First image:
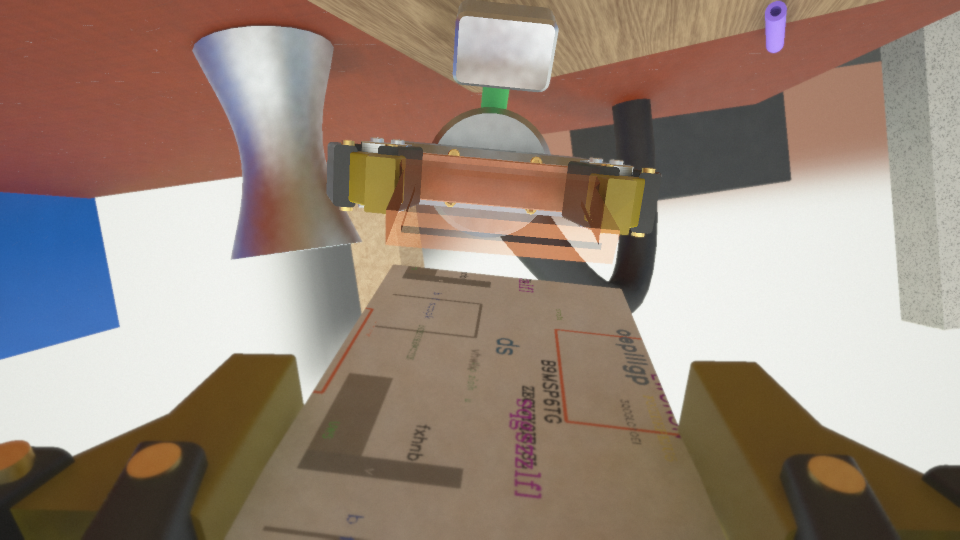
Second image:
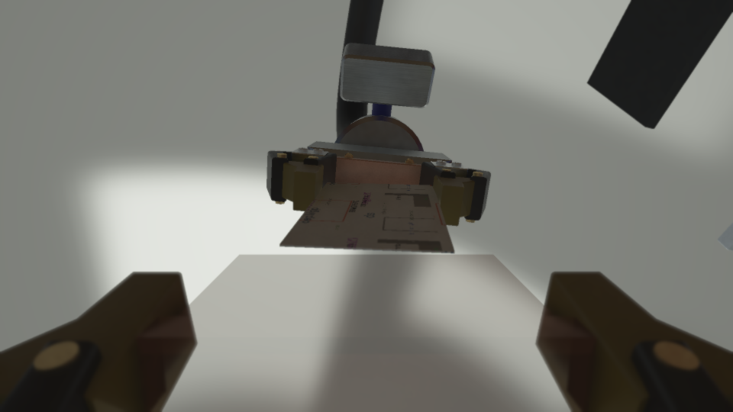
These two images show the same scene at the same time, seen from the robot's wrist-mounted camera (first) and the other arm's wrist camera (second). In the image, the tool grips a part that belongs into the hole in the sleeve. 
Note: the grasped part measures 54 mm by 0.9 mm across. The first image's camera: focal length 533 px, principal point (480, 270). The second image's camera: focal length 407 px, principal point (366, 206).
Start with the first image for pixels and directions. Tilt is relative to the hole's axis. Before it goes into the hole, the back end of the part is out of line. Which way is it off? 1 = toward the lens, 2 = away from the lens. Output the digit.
1

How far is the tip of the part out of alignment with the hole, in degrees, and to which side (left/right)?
4 degrees, right

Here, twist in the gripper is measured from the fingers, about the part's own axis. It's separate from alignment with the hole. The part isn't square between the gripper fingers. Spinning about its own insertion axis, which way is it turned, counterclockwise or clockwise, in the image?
clockwise

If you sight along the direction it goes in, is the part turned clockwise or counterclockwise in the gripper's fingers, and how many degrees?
Clockwise, 5 degrees
